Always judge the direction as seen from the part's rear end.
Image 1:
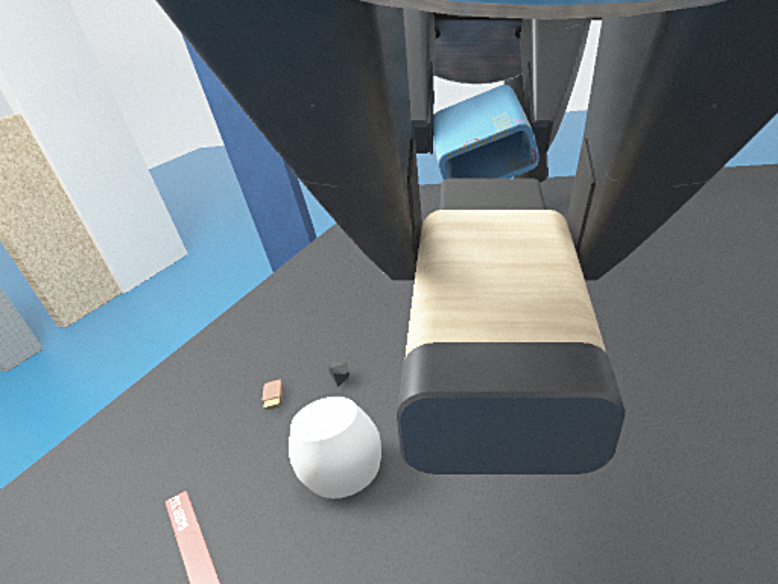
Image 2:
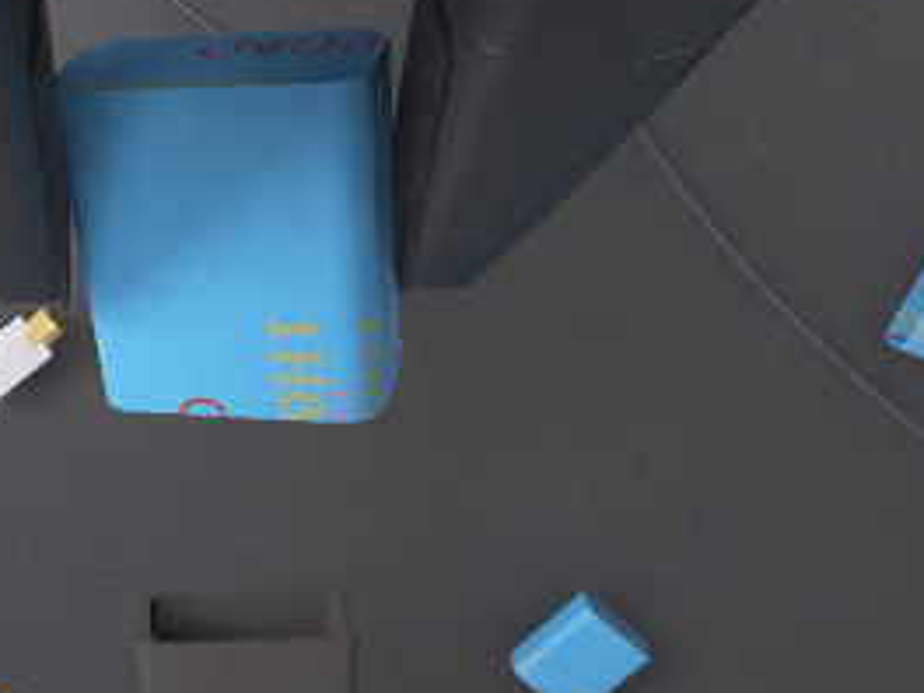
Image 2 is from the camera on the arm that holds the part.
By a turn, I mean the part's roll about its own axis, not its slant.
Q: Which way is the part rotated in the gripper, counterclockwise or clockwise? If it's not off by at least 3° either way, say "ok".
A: clockwise
